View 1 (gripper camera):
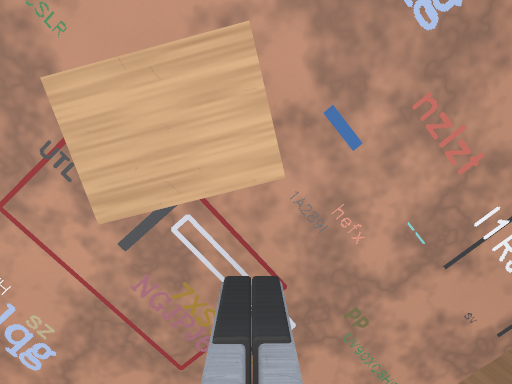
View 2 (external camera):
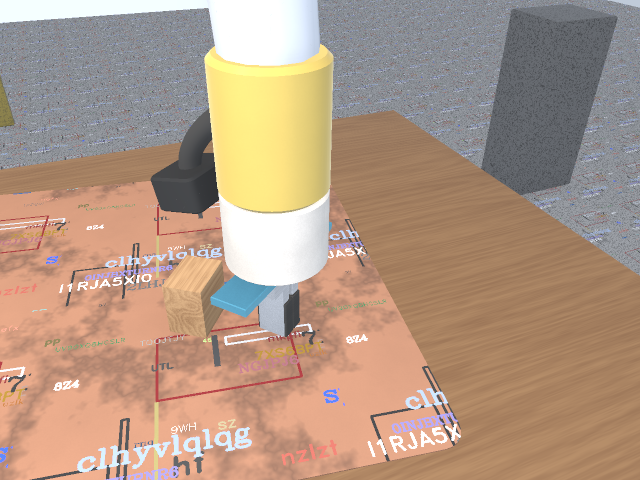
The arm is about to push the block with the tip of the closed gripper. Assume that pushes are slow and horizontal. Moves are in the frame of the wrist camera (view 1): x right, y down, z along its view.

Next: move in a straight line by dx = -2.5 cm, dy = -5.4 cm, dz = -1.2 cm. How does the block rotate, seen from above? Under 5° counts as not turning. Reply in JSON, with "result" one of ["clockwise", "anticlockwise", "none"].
{"result": "clockwise"}

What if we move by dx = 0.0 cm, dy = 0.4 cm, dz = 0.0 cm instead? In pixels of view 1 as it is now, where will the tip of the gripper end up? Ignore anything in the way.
[251, 315]

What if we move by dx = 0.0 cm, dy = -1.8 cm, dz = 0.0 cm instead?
[251, 251]

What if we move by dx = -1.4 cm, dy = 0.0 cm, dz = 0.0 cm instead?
[210, 304]
